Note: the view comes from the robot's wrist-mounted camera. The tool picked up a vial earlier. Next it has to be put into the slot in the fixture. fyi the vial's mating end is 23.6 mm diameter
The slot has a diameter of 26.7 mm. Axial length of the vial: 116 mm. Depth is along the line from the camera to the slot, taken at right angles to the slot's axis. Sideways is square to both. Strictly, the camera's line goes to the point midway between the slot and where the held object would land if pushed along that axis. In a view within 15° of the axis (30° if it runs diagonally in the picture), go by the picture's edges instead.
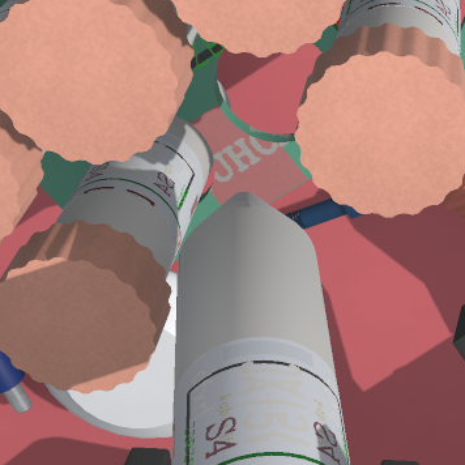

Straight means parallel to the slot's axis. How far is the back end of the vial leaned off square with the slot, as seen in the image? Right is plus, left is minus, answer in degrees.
11°

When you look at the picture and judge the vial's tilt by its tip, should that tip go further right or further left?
The tip should go further right.

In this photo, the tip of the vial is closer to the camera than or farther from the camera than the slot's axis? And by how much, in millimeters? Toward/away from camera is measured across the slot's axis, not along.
5.0 mm farther

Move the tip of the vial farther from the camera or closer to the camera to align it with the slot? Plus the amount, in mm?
5.0 mm closer

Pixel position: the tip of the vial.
[244, 205]

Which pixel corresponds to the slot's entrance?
[275, 87]

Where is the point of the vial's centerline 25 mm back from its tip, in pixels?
[249, 278]

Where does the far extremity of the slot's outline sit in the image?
[257, 138]

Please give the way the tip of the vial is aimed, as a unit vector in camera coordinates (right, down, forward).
[-0.20, -0.53, 0.83]

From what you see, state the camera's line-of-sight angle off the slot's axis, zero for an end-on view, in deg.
25

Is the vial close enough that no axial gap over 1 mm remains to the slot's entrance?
no

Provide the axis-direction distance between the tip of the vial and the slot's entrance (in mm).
43.6

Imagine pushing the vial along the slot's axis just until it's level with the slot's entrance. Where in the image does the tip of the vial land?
[276, 109]

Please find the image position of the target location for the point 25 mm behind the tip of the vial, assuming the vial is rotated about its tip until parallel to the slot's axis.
[220, 277]
